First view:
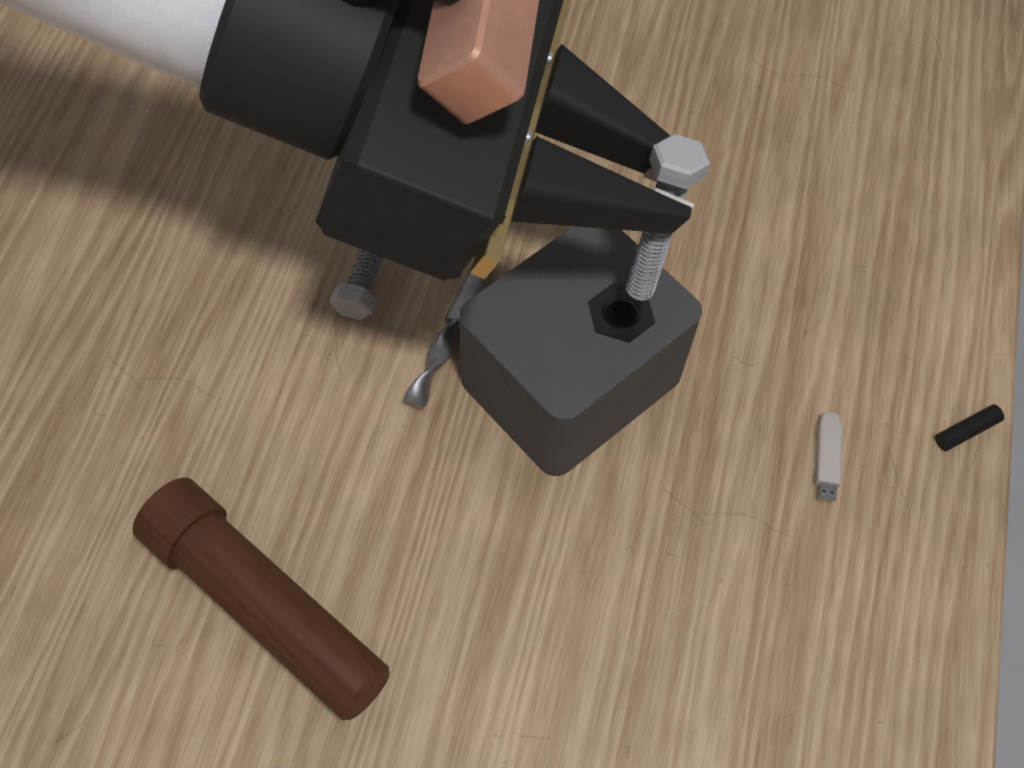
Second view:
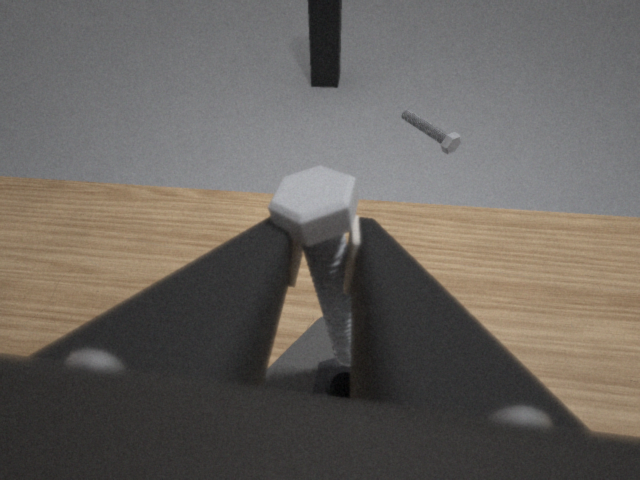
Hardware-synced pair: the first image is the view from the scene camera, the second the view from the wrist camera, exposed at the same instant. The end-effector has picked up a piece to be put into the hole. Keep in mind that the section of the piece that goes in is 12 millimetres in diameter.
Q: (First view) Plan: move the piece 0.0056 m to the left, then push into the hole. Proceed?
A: No. Swing the piece's tail end 3° to the left and 9° toward the viewer, pivoting on its bottom. Then make that move, and guide it straight in.
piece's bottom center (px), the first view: (639, 290)
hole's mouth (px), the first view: (621, 311)
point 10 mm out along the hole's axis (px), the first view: (624, 299)
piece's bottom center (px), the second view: (350, 352)
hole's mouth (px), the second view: (346, 386)
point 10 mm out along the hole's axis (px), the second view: (346, 376)
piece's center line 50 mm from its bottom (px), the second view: (329, 265)
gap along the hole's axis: 0.0196 m
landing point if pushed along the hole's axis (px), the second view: (347, 372)
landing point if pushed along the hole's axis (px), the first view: (634, 315)
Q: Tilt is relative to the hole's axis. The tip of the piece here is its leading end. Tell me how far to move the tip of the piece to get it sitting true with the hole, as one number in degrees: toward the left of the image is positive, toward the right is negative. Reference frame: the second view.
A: 9°
